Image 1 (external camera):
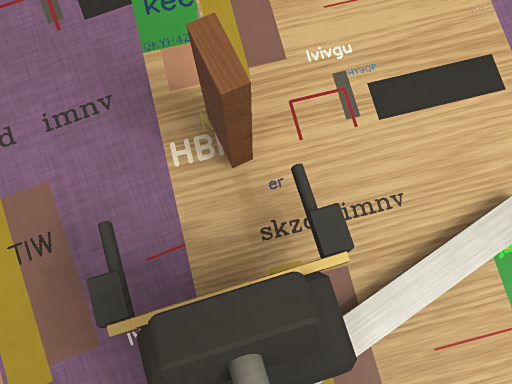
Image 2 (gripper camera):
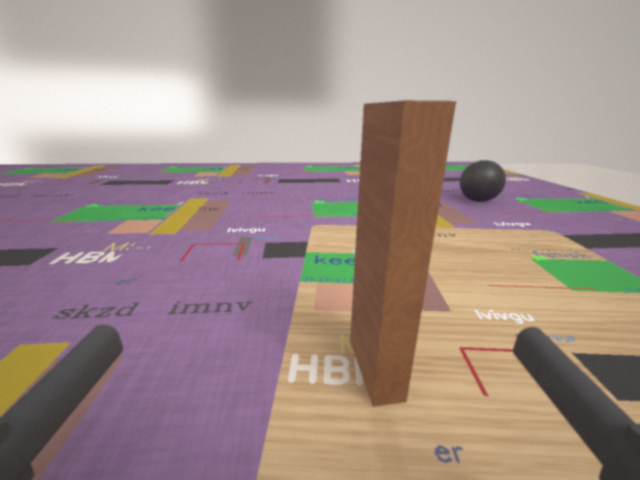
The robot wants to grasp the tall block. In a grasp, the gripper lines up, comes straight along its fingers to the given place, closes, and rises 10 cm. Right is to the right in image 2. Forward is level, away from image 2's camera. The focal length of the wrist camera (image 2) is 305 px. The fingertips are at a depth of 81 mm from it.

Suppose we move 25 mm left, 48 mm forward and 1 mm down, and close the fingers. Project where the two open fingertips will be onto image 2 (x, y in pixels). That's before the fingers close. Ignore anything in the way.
(131, 259) and (384, 261)

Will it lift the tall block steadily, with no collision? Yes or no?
No

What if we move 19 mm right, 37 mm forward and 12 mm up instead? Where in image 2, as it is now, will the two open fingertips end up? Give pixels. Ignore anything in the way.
(228, 242) and (516, 244)

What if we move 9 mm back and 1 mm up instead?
(98, 363) and (536, 365)
